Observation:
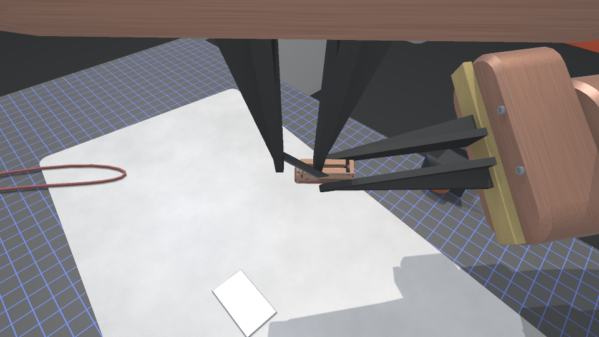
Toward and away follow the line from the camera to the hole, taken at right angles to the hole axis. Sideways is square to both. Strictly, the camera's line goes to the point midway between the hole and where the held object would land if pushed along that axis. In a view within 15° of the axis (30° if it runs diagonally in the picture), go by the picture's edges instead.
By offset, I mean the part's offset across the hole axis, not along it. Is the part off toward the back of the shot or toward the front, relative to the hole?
Toward the front
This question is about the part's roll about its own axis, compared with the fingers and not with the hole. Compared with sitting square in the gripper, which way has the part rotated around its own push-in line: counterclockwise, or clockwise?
It has rotated clockwise, by 27.0 degrees.
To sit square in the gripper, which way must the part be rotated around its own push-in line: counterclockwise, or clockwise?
It must be rotated counterclockwise, by 27.0 degrees.
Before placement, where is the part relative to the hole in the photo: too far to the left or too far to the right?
It's too far to the left.
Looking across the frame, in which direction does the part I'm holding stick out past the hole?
To the left.
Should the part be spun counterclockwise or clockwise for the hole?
Counterclockwise
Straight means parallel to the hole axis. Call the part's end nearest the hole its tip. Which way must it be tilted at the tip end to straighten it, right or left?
right
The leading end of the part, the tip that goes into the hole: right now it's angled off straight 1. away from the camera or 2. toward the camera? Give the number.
1
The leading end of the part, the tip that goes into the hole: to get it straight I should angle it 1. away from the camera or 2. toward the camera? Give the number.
2
